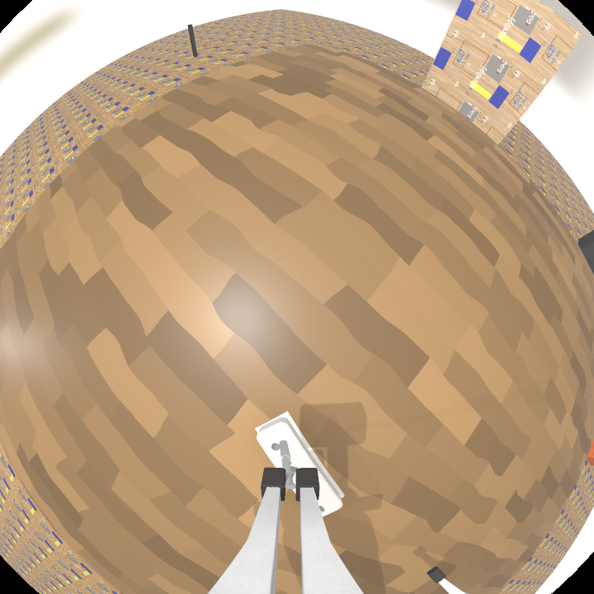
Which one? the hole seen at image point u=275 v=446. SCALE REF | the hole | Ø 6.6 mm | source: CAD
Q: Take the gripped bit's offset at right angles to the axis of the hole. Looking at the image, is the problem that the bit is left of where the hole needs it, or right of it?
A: It's right of it.

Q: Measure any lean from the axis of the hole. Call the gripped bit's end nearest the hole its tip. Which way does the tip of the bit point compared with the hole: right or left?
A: Left

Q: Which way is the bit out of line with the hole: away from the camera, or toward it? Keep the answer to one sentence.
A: It is out of line toward the camera.

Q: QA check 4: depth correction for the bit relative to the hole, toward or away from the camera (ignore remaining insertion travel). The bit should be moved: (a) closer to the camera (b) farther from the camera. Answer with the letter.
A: b

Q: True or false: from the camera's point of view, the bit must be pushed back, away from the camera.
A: True
